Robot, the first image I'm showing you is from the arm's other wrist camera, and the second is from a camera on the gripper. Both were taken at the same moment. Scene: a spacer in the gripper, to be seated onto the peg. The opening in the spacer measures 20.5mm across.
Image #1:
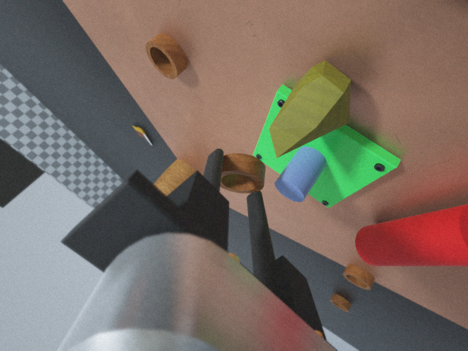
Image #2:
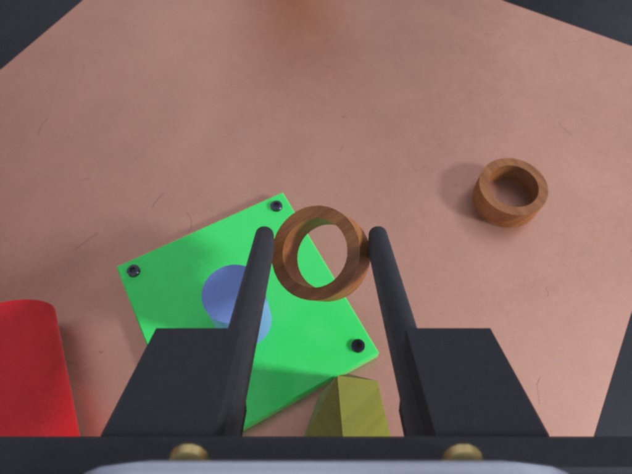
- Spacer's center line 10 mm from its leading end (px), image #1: (239, 181)
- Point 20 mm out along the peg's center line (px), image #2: (222, 267)
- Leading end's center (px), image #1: (241, 166)
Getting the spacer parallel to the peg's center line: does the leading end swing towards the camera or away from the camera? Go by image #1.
Towards
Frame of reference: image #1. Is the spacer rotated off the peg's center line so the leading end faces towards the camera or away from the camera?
Away
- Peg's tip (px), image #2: (232, 293)
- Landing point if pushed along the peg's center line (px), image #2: (327, 266)
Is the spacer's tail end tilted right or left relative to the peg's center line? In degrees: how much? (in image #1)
27° right
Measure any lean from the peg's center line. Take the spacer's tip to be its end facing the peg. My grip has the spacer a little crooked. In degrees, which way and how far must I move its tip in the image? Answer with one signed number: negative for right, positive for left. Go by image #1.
-27°
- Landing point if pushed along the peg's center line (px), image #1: (248, 157)
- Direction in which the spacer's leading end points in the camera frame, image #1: [0.14, -0.88, 0.46]
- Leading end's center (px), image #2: (327, 256)
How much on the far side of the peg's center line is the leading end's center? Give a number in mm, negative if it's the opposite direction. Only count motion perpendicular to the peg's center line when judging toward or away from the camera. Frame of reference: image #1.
-4.7
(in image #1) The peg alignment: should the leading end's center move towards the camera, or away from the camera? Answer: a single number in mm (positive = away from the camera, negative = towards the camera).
+4.7
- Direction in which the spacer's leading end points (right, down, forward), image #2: [0.37, 0.15, 0.92]
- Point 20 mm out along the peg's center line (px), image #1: (271, 217)
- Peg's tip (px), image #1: (289, 191)
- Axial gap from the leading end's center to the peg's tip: 7.5 mm
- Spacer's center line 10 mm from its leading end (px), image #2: (315, 252)
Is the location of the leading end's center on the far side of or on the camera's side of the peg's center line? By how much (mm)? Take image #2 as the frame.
3.3 mm to the far side
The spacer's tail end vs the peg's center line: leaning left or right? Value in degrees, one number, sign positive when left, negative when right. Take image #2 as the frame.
+25
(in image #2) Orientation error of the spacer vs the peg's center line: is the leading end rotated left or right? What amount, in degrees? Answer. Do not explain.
25° right
